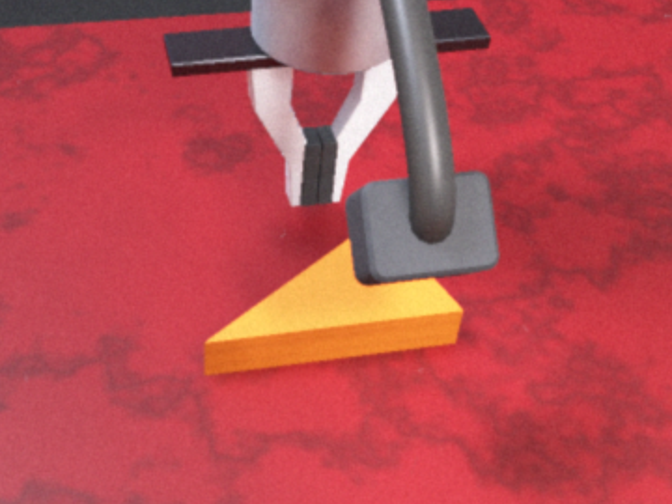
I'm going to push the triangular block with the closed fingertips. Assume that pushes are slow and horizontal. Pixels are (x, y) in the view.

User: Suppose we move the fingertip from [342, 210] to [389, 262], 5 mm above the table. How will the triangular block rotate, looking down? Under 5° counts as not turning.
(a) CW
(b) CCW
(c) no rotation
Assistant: a
